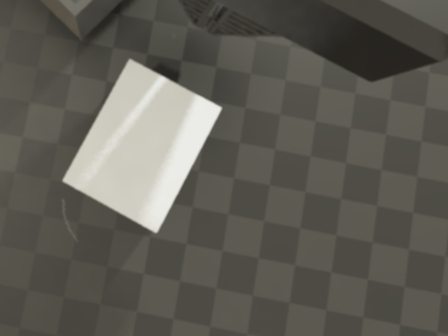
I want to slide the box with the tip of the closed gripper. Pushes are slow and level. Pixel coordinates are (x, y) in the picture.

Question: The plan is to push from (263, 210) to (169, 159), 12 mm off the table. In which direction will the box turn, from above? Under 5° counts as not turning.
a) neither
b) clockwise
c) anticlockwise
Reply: a
